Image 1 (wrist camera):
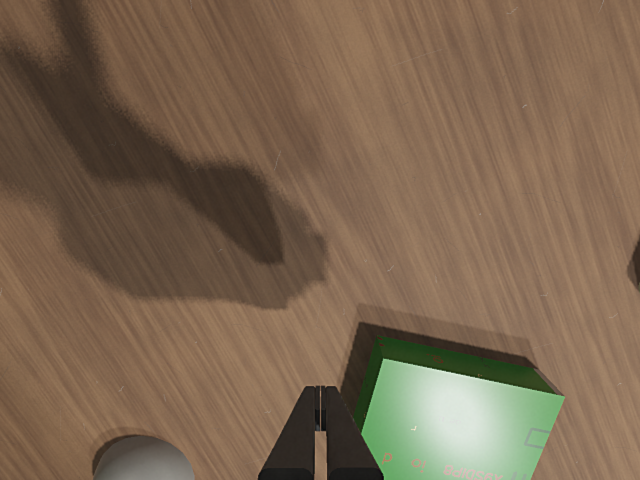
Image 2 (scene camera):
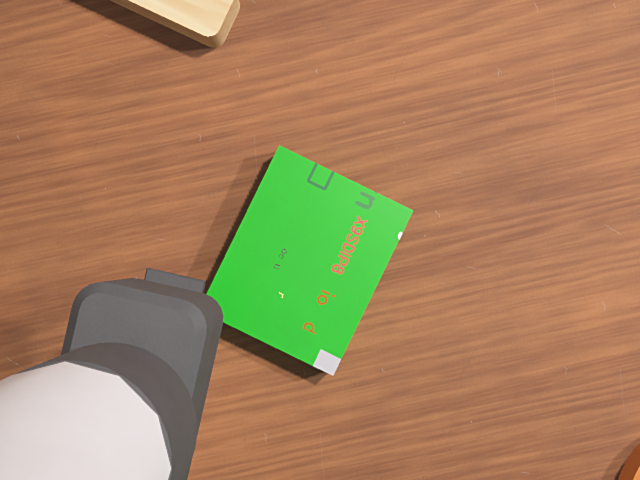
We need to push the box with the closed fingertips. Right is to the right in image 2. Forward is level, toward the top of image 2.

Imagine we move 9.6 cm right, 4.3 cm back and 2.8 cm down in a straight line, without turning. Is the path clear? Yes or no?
Yes
